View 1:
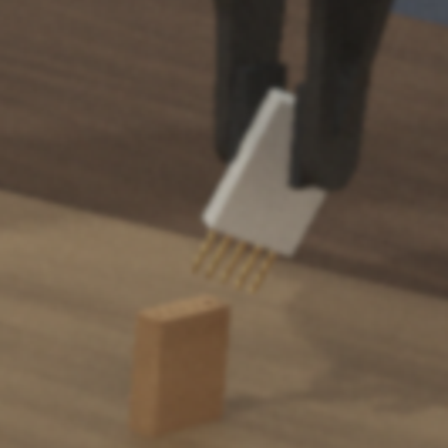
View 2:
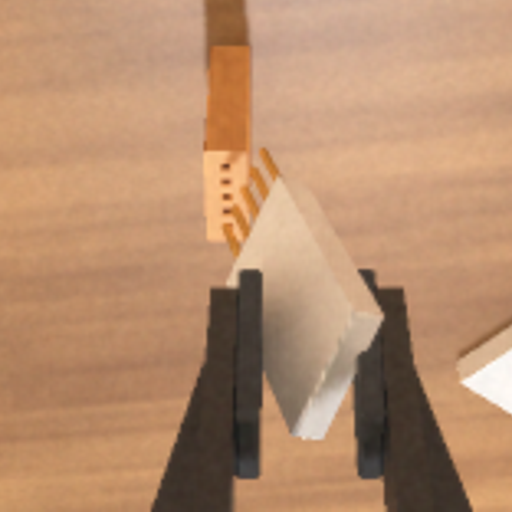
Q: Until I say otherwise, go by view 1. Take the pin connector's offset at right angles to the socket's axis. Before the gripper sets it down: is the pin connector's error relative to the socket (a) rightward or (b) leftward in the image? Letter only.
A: a
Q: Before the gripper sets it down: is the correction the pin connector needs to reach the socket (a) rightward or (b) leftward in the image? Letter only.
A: b
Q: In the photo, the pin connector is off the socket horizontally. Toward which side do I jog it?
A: The left side
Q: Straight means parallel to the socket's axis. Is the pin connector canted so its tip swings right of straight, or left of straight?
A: Left
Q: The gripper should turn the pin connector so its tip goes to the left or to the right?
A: So the tip goes to the right.
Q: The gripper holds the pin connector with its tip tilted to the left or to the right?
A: The tip is tilted to the left.
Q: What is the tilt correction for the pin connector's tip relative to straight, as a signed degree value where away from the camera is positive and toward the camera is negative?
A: -3°
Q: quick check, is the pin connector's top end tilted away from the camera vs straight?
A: no
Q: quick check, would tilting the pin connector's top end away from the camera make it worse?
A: no
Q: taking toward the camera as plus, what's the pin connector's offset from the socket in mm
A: -2.7 mm
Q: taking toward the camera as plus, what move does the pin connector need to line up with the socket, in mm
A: +2.7 mm
